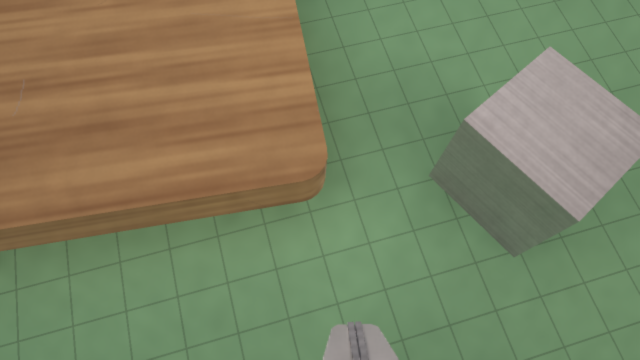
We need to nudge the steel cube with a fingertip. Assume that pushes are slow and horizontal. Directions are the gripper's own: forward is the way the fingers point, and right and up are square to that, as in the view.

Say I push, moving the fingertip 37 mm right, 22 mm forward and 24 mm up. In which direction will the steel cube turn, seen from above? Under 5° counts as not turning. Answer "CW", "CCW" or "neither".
neither

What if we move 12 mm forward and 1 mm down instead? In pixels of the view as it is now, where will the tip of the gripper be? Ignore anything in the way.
(347, 305)
